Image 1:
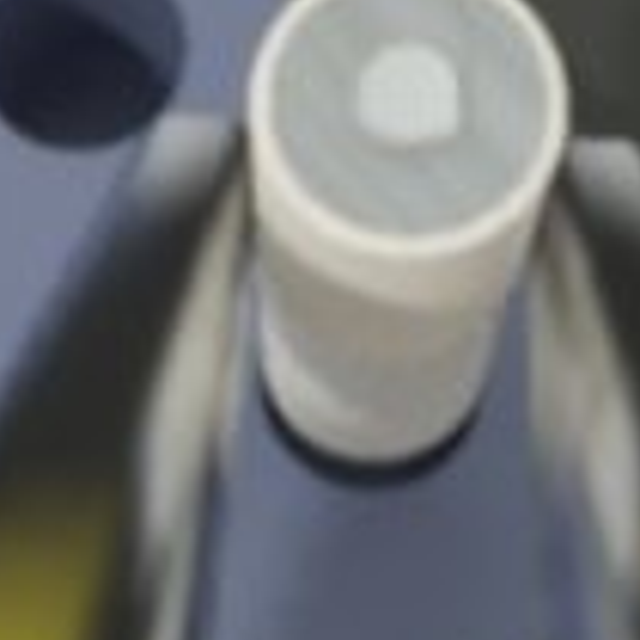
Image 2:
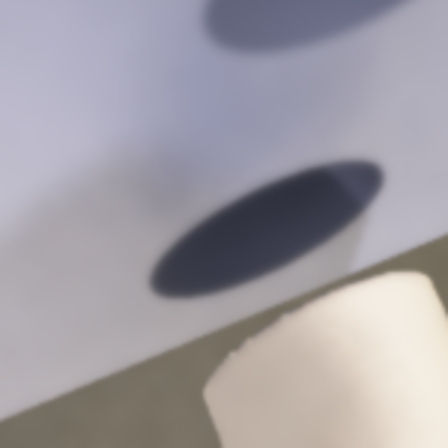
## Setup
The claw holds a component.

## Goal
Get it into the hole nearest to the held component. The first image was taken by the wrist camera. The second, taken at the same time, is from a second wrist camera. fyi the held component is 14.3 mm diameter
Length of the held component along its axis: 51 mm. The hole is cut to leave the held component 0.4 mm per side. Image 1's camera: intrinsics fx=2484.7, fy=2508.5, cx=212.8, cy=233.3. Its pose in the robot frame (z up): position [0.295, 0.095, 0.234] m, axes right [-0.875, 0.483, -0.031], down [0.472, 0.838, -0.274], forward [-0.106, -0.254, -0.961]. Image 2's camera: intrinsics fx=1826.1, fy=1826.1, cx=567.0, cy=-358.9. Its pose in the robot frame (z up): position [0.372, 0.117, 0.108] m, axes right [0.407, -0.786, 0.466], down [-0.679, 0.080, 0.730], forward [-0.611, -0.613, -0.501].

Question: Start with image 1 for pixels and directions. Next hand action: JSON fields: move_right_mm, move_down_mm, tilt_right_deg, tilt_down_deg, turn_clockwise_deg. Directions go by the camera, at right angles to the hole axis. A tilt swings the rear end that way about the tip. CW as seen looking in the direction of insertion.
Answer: {"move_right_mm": 0.0, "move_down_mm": 0.3, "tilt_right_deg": 0, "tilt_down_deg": 0, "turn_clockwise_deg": 0}
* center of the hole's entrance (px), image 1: (370, 378)
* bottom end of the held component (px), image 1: (374, 350)
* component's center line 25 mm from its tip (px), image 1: (388, 247)
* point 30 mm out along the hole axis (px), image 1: (386, 260)
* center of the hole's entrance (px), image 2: (269, 230)
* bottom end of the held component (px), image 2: (317, 333)
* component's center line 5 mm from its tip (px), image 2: (351, 413)
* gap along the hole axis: 6.8 mm
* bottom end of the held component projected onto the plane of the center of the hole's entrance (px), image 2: (272, 230)
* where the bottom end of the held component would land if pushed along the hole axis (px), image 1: (371, 374)
